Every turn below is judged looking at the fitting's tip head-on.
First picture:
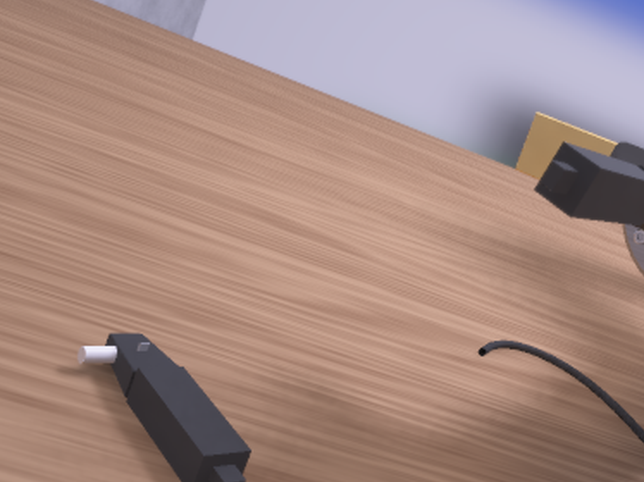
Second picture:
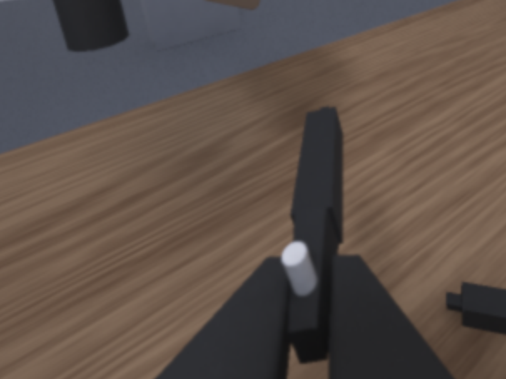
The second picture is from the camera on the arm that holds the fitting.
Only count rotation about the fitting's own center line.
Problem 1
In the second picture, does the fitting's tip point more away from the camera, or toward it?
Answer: away
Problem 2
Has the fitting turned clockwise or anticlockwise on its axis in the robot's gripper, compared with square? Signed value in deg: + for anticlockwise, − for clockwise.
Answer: -12
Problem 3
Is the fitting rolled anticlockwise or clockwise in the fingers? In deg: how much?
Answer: clockwise, 12°
